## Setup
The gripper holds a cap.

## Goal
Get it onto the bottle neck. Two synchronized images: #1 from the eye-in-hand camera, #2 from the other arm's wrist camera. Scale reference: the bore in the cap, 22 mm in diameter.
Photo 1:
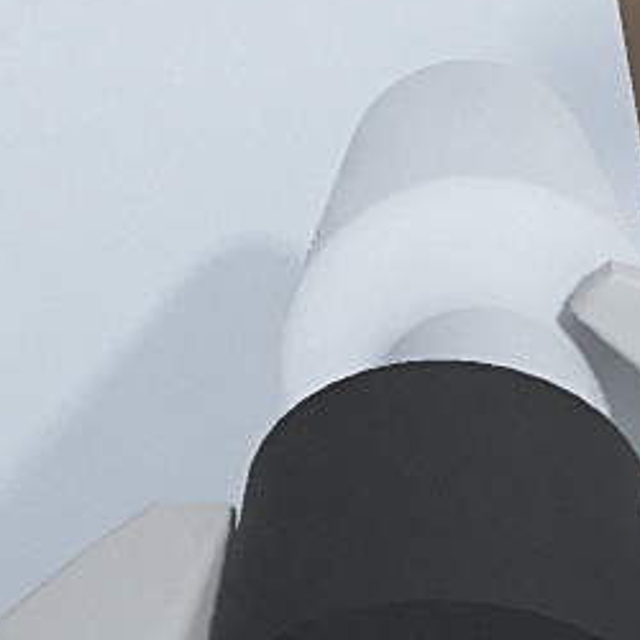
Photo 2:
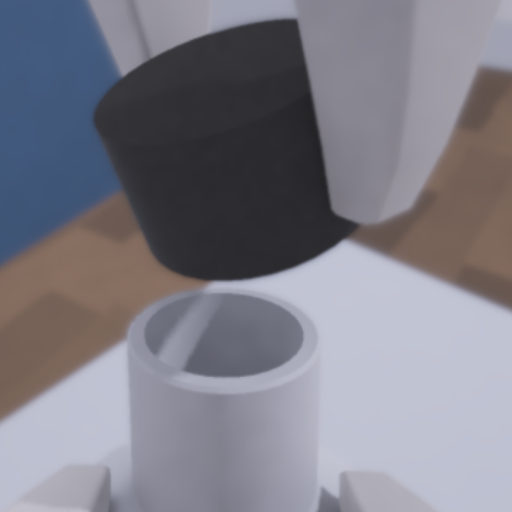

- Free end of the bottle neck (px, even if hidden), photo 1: [487, 523]
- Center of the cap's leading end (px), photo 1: [447, 511]
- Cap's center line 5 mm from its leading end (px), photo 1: [446, 582]
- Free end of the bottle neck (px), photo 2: [223, 330]
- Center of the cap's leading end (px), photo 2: [259, 201]
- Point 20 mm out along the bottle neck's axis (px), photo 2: [222, 146]
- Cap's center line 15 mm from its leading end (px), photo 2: [218, 81]
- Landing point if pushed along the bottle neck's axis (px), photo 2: [258, 299]
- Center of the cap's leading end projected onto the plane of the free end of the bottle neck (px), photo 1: [447, 427]

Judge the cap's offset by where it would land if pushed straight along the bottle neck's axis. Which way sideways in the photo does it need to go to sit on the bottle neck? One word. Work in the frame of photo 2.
left

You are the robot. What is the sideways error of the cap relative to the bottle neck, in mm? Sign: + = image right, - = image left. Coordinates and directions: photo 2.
+3.8 mm

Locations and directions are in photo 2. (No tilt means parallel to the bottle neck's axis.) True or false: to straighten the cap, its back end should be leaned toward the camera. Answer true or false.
false

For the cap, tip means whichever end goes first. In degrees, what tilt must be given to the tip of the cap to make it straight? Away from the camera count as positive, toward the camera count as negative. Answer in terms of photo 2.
-14°

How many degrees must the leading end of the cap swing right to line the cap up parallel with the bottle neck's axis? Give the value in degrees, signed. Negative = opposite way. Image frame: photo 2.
-17

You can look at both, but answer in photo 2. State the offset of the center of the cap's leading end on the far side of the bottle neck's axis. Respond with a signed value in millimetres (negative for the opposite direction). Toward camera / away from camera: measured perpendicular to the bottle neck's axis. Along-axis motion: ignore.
+6.9
